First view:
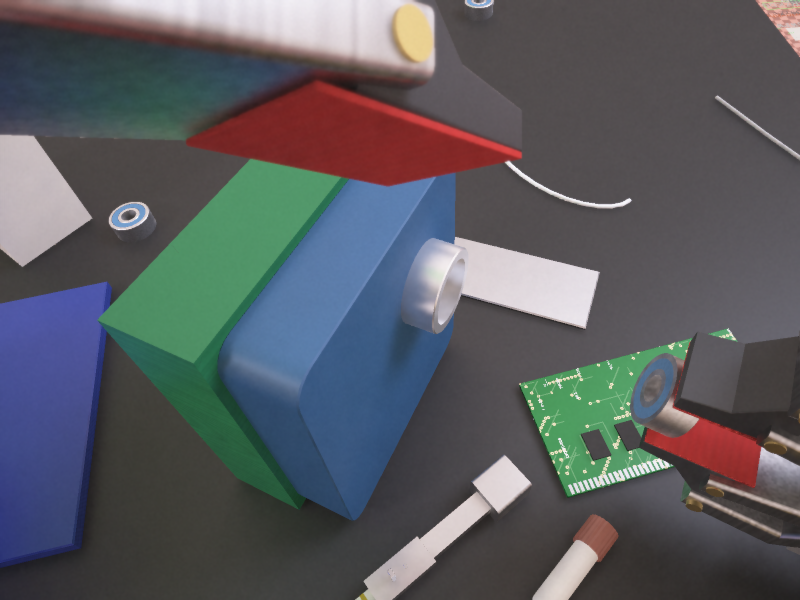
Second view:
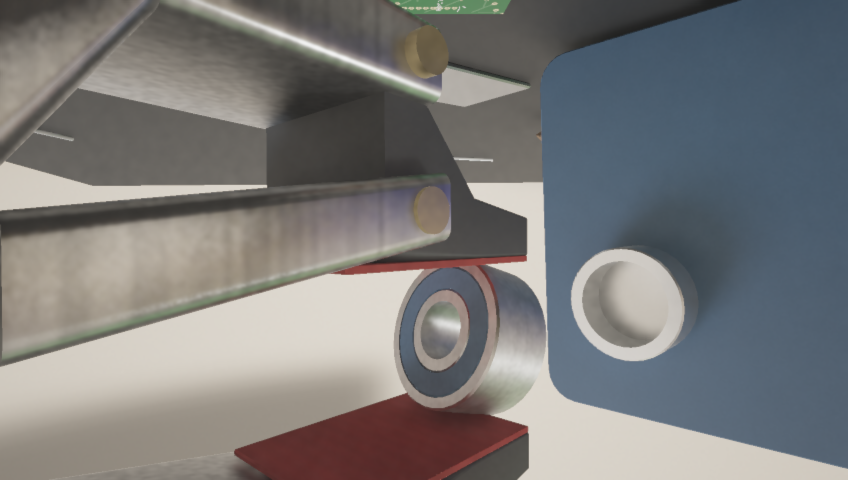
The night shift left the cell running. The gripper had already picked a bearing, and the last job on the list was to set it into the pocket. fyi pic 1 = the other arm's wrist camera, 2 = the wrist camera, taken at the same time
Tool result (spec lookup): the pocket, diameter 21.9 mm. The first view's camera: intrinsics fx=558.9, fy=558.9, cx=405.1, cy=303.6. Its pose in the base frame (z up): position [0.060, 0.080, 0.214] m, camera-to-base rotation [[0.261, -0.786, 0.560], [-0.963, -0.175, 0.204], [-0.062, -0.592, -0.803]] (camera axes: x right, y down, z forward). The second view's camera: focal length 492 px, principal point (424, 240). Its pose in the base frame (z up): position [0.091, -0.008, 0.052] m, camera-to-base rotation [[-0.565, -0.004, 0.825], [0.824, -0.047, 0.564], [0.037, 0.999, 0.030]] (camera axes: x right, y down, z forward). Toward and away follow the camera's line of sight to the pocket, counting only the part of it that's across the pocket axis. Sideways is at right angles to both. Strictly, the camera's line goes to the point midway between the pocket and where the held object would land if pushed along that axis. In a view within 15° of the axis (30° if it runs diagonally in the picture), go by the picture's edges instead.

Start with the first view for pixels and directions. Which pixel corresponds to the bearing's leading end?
(652, 388)

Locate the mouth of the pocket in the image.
(451, 291)

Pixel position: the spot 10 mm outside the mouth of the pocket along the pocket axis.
(481, 301)

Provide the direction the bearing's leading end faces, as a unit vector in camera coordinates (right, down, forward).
[-0.91, -0.41, -0.02]

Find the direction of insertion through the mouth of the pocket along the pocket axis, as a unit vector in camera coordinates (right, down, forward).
[-0.90, -0.32, 0.30]

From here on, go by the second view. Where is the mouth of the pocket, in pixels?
(622, 304)

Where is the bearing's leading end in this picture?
(487, 340)

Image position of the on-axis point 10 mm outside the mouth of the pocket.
(604, 310)

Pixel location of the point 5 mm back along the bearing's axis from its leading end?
(464, 335)

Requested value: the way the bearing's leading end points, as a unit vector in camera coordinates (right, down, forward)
[0.75, 0.27, 0.60]

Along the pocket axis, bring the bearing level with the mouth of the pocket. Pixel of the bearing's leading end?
(648, 289)

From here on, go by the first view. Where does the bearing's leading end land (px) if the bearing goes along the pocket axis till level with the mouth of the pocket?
(443, 314)

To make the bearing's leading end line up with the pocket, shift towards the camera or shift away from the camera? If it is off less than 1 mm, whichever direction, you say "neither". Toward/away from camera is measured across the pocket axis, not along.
neither

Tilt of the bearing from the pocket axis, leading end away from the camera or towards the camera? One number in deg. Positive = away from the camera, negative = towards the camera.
-18.9

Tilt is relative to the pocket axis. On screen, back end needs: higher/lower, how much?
Higher, 5.1°
